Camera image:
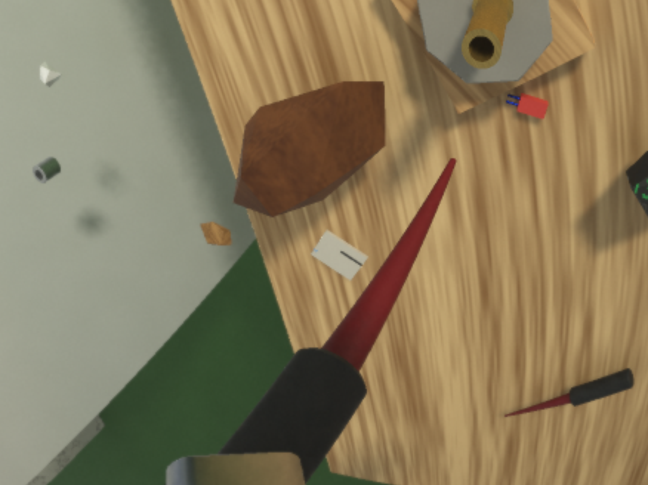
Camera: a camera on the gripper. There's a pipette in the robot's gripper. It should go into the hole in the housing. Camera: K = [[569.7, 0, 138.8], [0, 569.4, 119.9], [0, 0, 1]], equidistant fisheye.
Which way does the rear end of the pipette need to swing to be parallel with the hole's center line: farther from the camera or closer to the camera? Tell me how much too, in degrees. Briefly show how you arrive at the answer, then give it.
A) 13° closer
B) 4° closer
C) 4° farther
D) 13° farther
If it were straight, the pipette would be seen about 30° from end-on
It's seen about 43° from end-on
Its rear end leans 43 - 30 = 13° farther from the camera, so its tip points closer to the camera
=> A
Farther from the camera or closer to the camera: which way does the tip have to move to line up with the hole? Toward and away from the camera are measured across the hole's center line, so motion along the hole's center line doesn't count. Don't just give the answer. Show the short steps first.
Tip at (453, 160), hole at (481, 49)
Gap along the axis ≈ 80.2 mm
Pushed straight in, it lands at (488, 41)
Its miss has a component of 9.1 px closer to the camera
Scale that way ≈ 2.89 px/mm
Offset = 9.1 / 2.89 = 3.1 mm
=> Farther
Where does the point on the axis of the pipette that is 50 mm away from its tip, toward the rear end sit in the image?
(341, 357)
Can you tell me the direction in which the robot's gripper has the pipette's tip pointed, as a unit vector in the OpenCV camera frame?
[0.65, -0.57, 0.50]
